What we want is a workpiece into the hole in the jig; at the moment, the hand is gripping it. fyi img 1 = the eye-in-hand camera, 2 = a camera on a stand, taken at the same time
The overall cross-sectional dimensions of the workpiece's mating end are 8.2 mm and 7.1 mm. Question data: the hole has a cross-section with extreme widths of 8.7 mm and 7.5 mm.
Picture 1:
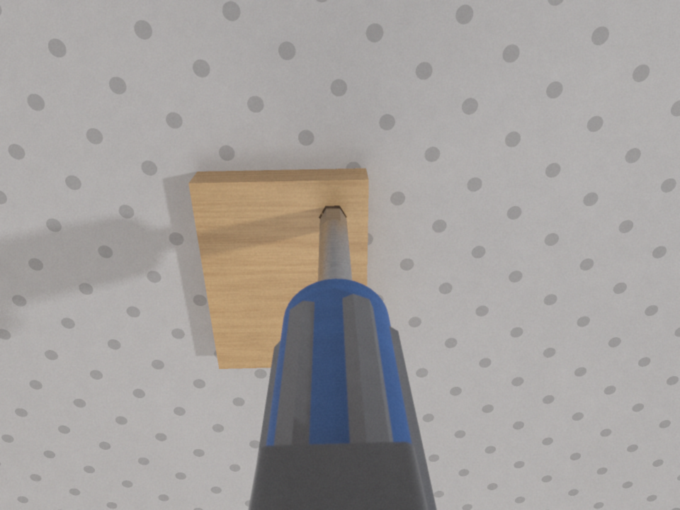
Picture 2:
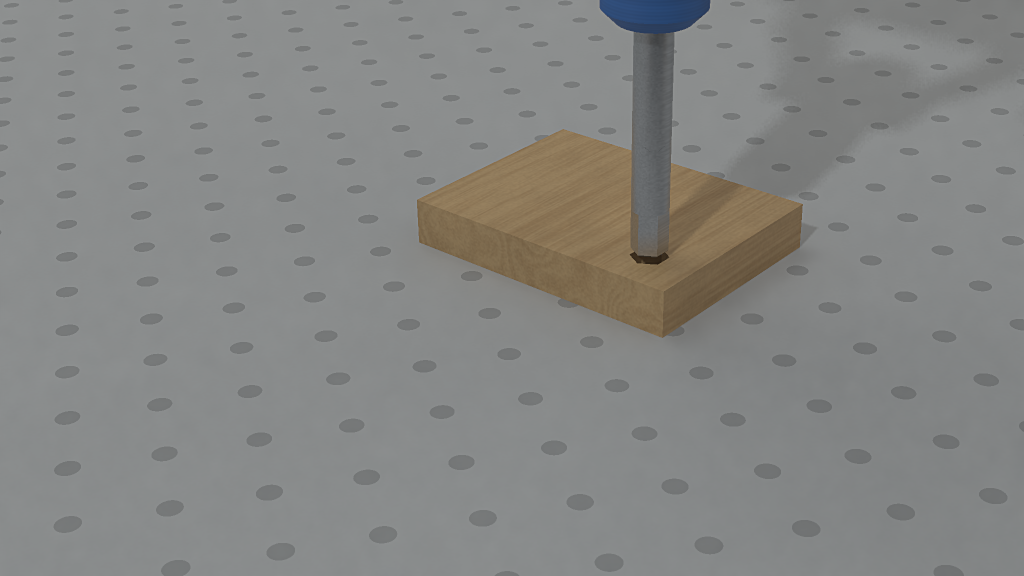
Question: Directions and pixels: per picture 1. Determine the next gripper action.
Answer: It's lined up and straight, so slide it straight in.
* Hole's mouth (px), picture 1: (332, 217)
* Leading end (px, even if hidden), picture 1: (333, 218)
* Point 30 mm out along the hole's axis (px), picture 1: (334, 264)
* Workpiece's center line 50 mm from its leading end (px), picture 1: (336, 312)
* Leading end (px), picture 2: (649, 250)
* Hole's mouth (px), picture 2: (649, 255)
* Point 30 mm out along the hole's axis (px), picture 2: (652, 126)
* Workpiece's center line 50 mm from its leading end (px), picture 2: (654, 26)
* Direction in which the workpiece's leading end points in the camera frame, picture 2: [0.02, 0.88, 0.48]
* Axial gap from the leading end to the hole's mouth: 1 mm
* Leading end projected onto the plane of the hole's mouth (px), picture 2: (649, 256)
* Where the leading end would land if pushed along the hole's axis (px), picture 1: (333, 217)
